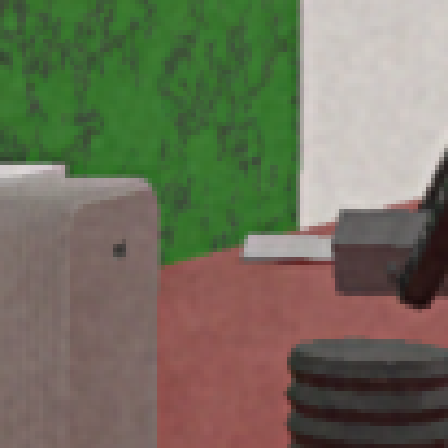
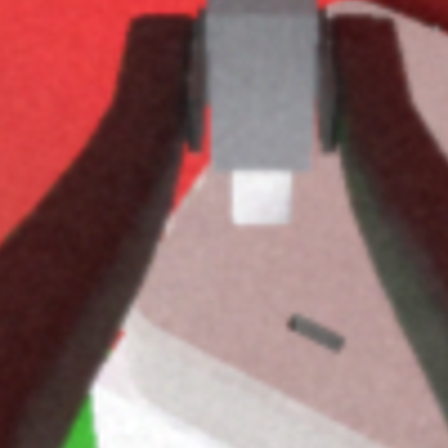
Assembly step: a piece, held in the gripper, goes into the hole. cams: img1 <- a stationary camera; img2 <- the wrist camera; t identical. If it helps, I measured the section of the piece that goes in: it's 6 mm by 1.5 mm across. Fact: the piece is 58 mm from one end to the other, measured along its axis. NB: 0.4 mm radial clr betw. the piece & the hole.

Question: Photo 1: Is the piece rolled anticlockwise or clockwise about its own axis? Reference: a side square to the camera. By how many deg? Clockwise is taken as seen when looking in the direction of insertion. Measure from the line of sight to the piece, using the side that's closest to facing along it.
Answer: Unclear from this view: probably between 5 deg clockwise and 48 deg anticlockwise. I'd look again from closer, or from another side.
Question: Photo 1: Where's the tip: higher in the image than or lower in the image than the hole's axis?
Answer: Higher
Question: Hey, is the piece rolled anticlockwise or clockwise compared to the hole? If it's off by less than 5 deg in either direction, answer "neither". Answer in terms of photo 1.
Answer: Anticlockwise
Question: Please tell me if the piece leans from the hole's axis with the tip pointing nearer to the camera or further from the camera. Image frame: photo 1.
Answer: Nearer
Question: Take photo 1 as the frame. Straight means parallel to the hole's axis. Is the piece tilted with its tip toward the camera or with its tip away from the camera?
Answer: It's tilted 2° with its tip toward the camera.
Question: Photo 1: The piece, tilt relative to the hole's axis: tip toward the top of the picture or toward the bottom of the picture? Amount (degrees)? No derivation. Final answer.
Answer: Down, 1 deg
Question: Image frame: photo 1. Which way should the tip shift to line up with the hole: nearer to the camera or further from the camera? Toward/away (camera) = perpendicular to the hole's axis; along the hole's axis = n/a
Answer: Nearer
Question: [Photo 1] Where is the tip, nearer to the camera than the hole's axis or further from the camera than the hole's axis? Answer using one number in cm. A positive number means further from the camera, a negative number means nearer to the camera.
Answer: +0.8
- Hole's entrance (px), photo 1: (120, 250)
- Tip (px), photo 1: (245, 248)
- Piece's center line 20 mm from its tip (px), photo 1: (375, 252)
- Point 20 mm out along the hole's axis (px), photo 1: (247, 255)
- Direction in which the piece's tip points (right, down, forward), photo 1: [-0.95, -0.02, 0.30]
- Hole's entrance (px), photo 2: (316, 332)
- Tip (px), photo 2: (261, 217)
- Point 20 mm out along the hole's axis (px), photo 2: (328, 234)
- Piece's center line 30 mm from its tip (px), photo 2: (261, 26)
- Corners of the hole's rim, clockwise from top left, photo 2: (294, 311), (347, 338), (338, 354), (284, 327)
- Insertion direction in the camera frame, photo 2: [-0.02, 0.69, 0.73]
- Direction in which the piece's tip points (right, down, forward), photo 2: [0.01, 0.70, 0.72]
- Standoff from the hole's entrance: 1.8 cm
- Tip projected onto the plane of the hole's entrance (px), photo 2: (256, 304)
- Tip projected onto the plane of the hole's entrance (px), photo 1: (134, 244)
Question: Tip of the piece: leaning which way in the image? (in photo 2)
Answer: Right
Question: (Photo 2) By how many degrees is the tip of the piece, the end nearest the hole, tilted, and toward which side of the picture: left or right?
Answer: 2° to the right
